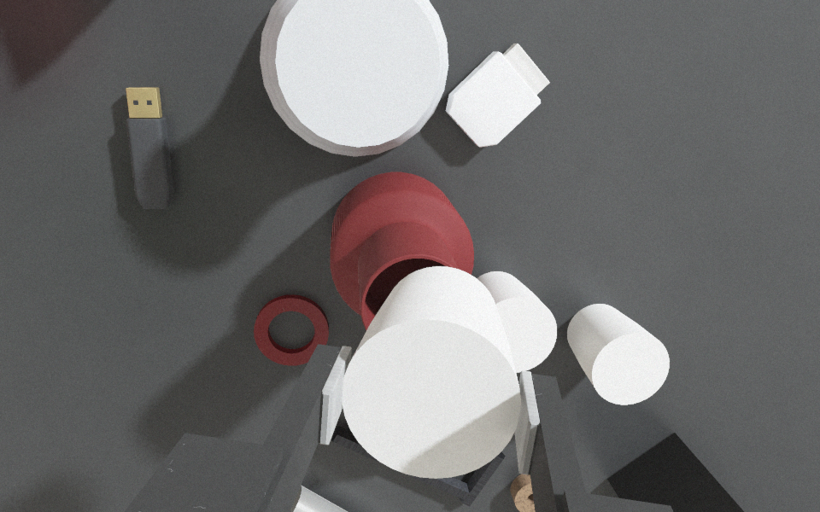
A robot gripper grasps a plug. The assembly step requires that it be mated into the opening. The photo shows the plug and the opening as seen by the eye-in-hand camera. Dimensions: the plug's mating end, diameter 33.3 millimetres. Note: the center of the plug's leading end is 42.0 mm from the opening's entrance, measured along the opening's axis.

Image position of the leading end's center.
x=440, y=320

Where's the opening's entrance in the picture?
x=416, y=307

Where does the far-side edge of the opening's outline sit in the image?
x=430, y=351

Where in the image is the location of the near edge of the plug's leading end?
x=424, y=268

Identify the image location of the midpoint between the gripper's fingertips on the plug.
x=432, y=381

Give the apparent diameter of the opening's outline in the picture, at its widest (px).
103

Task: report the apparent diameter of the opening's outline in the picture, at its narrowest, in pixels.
95

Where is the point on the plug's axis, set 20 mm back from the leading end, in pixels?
x=436, y=355

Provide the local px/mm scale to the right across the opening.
3.0

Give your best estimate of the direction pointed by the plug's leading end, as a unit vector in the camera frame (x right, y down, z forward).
[0.10, -0.30, 0.95]

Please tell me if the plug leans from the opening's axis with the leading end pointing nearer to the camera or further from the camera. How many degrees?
3.8° further

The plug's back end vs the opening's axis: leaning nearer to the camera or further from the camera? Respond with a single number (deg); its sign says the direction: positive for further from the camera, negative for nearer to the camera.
-3.8

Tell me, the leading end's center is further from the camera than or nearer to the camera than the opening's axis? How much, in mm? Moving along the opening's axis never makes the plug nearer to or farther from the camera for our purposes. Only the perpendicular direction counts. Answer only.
12.6 mm nearer

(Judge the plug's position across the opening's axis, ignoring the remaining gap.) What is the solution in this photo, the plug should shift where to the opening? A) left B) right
A

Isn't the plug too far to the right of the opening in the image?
Yes

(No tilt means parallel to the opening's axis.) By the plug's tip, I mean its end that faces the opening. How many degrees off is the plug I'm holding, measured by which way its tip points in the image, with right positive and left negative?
10.7°

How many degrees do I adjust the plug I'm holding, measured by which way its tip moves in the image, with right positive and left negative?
-10.7°
